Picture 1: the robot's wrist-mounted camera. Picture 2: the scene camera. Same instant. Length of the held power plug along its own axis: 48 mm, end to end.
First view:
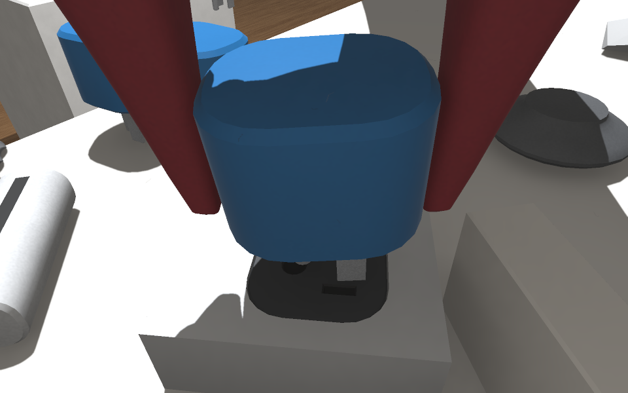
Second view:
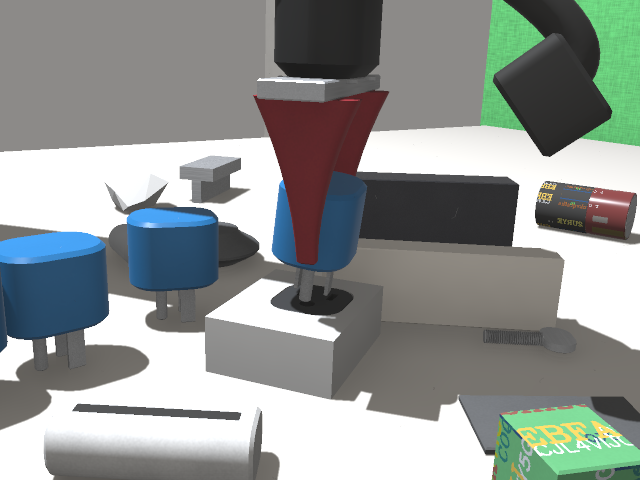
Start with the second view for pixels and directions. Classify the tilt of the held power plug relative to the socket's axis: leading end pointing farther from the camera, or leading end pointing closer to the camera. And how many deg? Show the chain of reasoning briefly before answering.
If it were straight, the held power plug would be seen about 69° from end-on
It's seen about 65° from end-on
Its top leans 69 - 65 = 4° closer to the camera, so its leading end points farther from the camera
Answer: farther, 4 degrees
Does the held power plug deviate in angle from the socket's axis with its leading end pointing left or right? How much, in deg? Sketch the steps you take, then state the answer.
Leading end at [308, 294]
10 mm back along its center line: [312, 271]
If it were straight, that would be at [309, 270]
The difference has a component of 2.5 px right
At about 2.5 px/mm, that's 2.5 / 2.5 = 1.0 mm
Its top leans asin(1.0 / 10) = 6° that way, so its leading end points left
Answer: left, 6 degrees
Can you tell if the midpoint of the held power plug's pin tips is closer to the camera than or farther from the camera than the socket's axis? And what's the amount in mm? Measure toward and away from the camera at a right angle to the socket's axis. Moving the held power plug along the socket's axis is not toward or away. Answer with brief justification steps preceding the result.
The second view: leading end at [308, 294], socket at [312, 298]
The first view: leading end at [327, 256], socket at [319, 266]
Let g be the gap along the axis, d the offset away from the second view's camera, and s the offset to the right in the second view
s ≈ -1.6 mm
In the second view it looks 1.7 mm out along the axis: 0.93 g + 0.36 d = 1.7
In the first view it looks 2.1 mm across the axis (right is positive): 0.97 d + 0.25 s = 2.1
Solving: g = 0.8 mm, d = 2.6 mm
Answer: farther, 2.6 mm
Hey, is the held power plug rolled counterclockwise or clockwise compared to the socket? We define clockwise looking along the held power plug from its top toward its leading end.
counterclockwise
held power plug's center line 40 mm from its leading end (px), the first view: [317, 115]
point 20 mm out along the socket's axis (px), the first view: [317, 200]
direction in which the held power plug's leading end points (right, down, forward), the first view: [0.07, 0.70, 0.71]
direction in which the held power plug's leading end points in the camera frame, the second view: [-0.13, 0.93, 0.34]
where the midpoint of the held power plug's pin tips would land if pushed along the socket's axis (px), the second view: [308, 296]
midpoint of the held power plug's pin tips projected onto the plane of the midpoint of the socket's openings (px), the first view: [327, 259]
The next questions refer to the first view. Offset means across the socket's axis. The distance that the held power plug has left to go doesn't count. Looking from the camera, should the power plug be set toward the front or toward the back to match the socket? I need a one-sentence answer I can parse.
It should be set toward the front.
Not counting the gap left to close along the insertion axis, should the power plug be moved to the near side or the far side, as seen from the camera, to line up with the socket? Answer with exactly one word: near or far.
near
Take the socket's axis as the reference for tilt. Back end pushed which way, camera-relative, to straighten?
Away from the camera.
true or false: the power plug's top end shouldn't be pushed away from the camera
false
